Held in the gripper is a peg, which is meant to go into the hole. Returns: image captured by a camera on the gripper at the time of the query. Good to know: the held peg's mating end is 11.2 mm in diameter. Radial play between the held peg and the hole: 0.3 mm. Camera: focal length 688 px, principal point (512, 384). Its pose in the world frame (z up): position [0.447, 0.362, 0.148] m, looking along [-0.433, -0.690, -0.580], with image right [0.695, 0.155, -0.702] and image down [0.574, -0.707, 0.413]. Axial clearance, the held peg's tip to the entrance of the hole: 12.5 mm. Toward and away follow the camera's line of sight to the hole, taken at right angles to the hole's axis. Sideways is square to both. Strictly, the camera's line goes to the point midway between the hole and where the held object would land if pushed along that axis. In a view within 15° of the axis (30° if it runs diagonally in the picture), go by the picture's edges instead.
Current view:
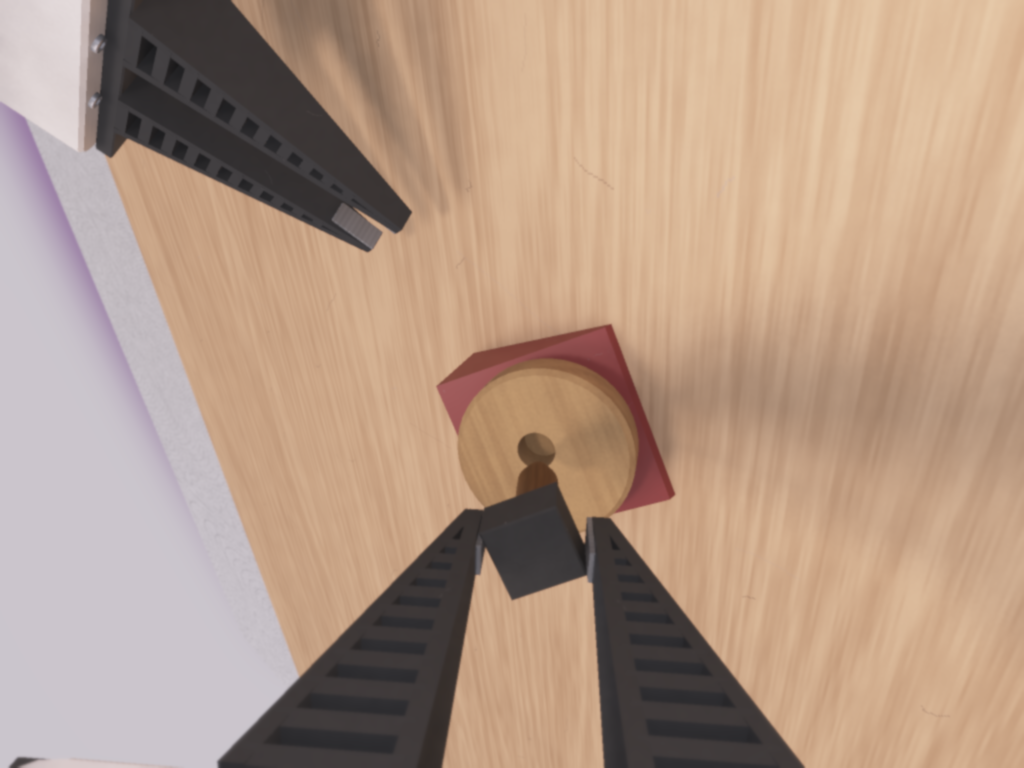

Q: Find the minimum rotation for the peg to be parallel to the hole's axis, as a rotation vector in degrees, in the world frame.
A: [4, -9, 2]
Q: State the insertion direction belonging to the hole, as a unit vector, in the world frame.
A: [-0.40, -0.39, -0.83]
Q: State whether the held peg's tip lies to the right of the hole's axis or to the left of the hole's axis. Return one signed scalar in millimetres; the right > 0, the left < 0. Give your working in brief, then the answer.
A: Tip at (538, 472), hole at (536, 450)
Gap along the axis ≈ 12.5 mm
Pushed straight in, it lands at (547, 455)
Its miss has a component of 11.5 px to the right
Scale that way ≈ 3.33 px/mm
Offset = 11.5 / 3.33 = 3.5 mm
=> 3.5
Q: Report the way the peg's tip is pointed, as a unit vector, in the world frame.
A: [-0.54, -0.43, -0.72]
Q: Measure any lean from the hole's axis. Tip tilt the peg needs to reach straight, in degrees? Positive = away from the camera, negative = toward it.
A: -4°
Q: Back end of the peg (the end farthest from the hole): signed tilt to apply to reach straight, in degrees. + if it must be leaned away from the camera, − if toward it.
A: 4°
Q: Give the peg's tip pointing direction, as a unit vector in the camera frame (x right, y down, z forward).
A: [0.06, -0.30, 0.95]
